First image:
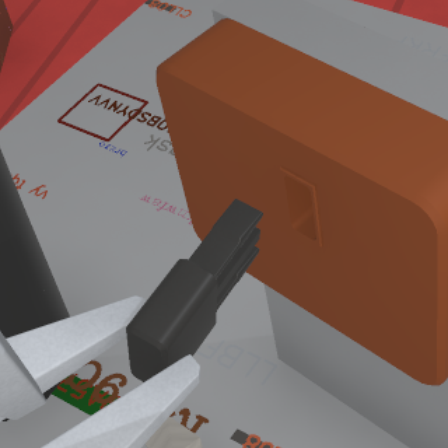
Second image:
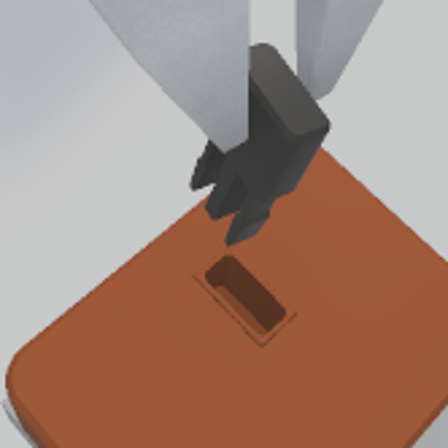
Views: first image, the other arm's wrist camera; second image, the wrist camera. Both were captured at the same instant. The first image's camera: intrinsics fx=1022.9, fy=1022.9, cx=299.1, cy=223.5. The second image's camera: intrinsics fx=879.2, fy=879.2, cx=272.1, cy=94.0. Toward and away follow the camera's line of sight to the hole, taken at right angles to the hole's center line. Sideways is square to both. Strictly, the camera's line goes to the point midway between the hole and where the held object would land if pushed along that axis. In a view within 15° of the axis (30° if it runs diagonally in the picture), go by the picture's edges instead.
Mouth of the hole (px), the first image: (300, 208)
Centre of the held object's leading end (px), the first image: (247, 226)
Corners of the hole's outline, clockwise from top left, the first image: (283, 173), (310, 188), (317, 242), (291, 227)
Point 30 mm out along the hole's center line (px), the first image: (223, 278)
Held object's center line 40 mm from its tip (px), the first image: (156, 348)
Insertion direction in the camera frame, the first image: [0.66, -0.60, 0.46]
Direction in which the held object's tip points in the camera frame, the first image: [0.49, -0.69, 0.53]
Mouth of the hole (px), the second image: (245, 294)
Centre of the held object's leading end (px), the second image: (222, 209)
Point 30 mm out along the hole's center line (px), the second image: (261, 244)
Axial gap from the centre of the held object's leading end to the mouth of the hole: 21.3 mm
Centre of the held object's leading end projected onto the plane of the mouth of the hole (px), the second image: (214, 246)
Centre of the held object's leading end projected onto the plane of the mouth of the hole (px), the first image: (303, 176)

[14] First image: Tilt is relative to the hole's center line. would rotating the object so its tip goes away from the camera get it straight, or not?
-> no

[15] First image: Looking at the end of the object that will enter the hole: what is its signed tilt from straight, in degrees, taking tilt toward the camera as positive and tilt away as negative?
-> -6°

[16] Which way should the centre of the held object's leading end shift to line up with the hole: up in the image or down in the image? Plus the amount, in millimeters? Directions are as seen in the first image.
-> Down, 5.8 mm

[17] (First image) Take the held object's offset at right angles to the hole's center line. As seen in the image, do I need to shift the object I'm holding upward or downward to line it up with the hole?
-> downward

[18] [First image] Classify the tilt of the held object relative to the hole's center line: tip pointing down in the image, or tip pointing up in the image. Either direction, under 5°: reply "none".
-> Up

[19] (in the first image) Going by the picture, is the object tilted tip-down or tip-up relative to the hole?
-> tip-up

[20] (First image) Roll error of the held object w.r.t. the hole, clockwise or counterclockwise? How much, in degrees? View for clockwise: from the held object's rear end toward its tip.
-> Clockwise, 13°

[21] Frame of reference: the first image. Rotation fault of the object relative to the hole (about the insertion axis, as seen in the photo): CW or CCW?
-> CW

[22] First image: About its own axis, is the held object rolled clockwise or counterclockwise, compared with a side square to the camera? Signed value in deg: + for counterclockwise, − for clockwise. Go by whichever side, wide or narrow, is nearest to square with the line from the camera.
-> 18

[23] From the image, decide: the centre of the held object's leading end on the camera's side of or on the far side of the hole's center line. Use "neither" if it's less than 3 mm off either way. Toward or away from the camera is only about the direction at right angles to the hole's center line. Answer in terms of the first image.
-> Camera's side

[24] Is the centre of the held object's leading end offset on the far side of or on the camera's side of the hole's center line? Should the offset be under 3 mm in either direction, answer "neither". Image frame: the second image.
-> Far side

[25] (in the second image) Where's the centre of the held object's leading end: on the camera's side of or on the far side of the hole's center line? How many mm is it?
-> Far side, 9.7 mm

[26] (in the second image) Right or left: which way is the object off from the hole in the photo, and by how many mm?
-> Left, 10.2 mm

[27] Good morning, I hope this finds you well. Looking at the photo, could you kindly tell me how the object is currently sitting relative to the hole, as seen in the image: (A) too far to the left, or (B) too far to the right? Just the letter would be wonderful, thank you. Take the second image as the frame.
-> A
